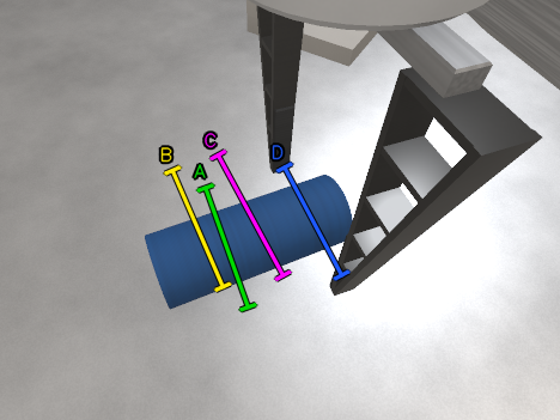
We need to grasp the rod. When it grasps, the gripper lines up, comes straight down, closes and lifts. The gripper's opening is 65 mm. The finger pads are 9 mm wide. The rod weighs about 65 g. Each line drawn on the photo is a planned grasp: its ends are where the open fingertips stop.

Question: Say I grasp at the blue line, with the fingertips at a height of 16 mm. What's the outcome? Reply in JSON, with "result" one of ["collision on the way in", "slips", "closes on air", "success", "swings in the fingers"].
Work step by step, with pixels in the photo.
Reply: Open fingertips: (284, 167) and (341, 275)
Way in: clear.
The fingers overlap it by 17 mm from their tips.
Width at the pads: 33 mm
Once gripped, the pads press on it about 5° from head-on.
Weight: about 65 g
Center of mass: (250, 238), 31 mm horizontally from the middle of where it's gripped
The pads can hold that.
Answer: {"result": "success"}
